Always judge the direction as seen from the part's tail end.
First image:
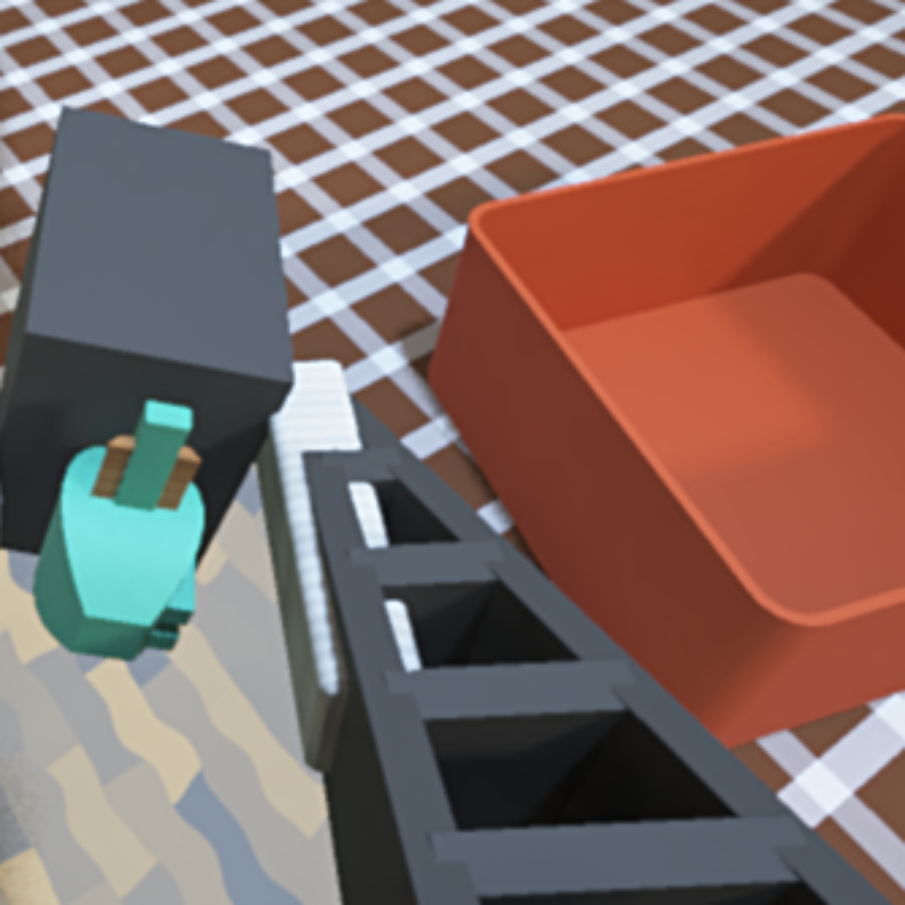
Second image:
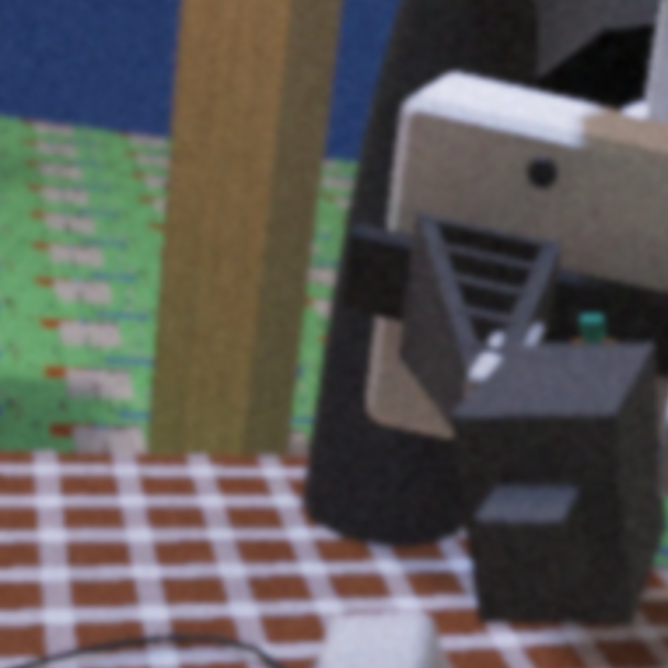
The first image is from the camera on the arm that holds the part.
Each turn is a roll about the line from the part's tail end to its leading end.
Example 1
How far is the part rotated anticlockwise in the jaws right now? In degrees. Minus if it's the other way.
-15
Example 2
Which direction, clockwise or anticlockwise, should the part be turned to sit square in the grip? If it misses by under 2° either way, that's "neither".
Anticlockwise
